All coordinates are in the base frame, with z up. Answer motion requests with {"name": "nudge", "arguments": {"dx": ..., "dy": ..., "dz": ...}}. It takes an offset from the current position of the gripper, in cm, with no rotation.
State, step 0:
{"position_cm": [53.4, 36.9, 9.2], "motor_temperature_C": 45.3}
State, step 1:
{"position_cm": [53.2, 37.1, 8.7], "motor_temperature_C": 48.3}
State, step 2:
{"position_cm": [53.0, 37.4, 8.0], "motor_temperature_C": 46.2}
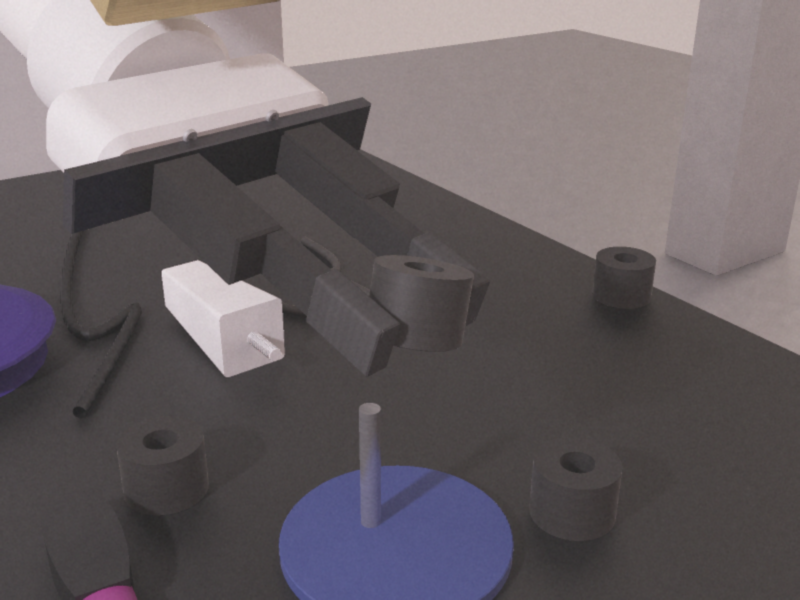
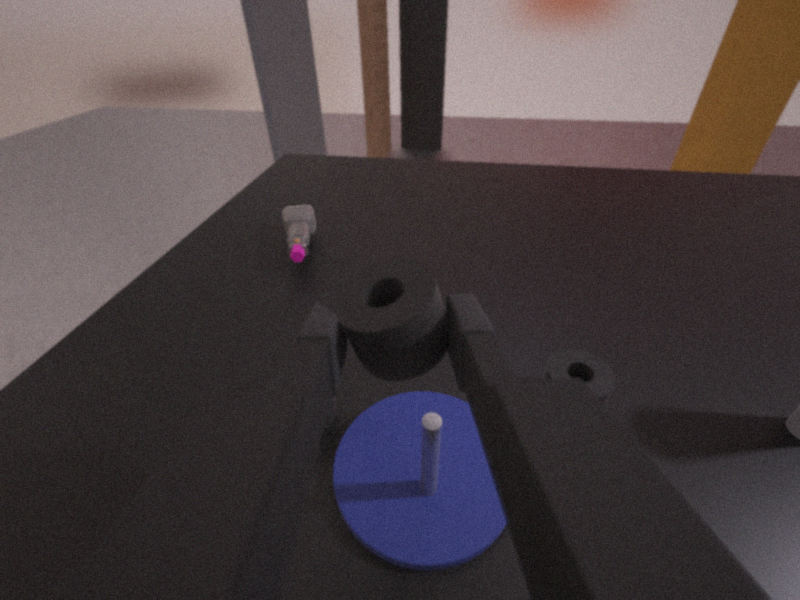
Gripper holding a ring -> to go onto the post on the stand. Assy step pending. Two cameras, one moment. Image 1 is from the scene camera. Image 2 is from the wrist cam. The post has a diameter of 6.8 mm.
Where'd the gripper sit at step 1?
[53.2, 37.1, 8.7]
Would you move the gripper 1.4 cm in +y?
{"name": "nudge", "arguments": {"dx": 0.0, "dy": 1.4, "dz": 0.0}}
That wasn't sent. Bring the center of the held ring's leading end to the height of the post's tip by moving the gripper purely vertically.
{"name": "nudge", "arguments": {"dx": 0.0, "dy": 0.0, "dz": -2.6}}
